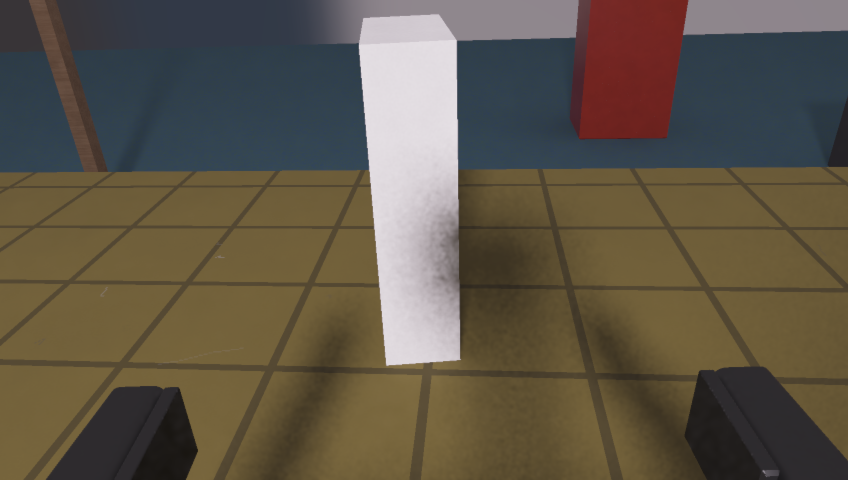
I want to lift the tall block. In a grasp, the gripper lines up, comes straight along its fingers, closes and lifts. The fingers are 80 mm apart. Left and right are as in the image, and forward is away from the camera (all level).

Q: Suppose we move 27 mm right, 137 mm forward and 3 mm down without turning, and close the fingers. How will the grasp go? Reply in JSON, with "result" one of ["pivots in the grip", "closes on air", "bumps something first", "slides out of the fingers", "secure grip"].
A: {"result": "bumps something first"}

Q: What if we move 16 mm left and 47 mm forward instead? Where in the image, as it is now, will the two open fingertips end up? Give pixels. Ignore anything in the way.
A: (193, 272) and (541, 260)

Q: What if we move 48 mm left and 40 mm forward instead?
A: (40, 291) and (400, 279)
